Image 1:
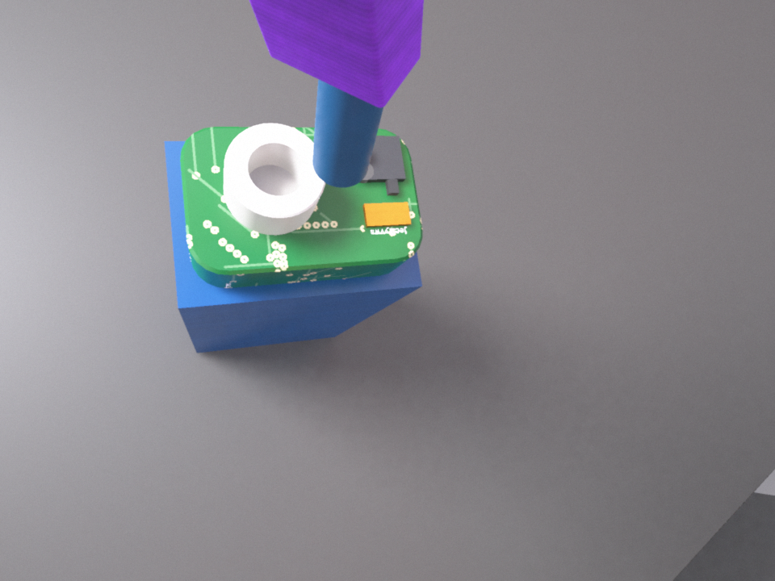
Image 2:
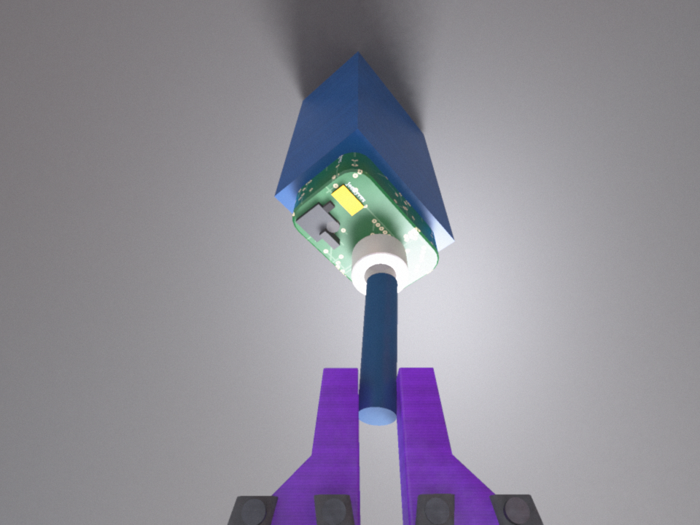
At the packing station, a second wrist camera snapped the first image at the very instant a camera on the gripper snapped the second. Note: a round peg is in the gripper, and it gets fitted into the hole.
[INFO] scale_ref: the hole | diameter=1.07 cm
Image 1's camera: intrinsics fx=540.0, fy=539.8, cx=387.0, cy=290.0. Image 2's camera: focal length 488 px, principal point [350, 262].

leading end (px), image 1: [340, 163]
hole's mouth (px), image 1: [276, 169]
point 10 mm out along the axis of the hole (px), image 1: [282, 145]
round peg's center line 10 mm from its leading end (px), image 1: [346, 124]
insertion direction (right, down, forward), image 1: [-0.29, 0.20, 0.94]
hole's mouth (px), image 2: [380, 276]
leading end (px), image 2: [382, 283]
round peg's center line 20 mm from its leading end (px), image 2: [379, 341]
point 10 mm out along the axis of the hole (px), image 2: [381, 296]
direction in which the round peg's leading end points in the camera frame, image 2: [0.08, -0.72, 0.69]
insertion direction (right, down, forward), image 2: [0.02, -0.58, 0.81]
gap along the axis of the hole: 16 mm
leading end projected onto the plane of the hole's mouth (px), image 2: [380, 251]
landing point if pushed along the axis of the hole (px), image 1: [322, 199]
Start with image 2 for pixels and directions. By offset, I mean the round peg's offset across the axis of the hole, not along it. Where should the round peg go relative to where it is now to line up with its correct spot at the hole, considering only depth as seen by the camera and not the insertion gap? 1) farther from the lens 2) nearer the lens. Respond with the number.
1
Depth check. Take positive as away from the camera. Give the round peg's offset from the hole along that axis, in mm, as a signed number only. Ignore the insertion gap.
-10
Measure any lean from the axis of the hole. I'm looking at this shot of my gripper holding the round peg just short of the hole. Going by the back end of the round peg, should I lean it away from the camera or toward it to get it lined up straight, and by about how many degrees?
Toward the camera, 10°
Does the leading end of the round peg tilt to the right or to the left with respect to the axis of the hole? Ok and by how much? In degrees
right, 4°
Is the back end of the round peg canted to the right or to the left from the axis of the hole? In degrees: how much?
left, 4°
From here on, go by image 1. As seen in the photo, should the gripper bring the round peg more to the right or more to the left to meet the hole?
It should bring it more to the left.
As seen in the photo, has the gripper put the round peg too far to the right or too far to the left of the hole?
It has put it too far to the right.
